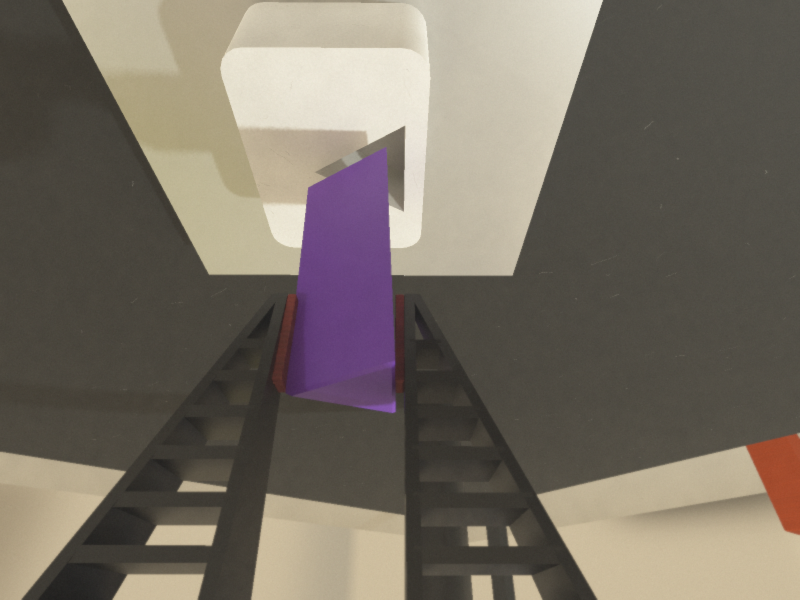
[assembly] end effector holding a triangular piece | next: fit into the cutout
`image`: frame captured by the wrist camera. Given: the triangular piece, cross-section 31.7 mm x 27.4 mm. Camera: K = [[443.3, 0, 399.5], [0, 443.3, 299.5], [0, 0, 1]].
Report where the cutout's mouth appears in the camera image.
(374, 172)
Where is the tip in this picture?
(361, 184)
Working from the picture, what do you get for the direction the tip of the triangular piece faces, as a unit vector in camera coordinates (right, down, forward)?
[-0.04, -0.82, 0.57]
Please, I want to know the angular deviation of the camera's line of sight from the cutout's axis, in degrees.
38
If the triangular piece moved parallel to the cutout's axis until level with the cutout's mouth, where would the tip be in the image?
(362, 171)
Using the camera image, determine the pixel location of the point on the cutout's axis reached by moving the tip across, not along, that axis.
(373, 185)
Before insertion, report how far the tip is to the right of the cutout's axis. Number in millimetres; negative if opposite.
-4
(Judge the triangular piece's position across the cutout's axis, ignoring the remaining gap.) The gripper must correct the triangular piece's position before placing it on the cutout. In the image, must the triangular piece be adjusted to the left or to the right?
To the right
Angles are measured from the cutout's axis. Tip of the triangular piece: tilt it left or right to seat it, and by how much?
Right by 3°
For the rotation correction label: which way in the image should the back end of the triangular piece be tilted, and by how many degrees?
Left, 3°
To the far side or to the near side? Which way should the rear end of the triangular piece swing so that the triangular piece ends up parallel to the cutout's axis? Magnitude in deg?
1° to the near side
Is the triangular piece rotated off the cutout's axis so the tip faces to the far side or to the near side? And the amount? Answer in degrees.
1° to the near side
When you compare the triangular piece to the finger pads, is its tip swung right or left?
Left
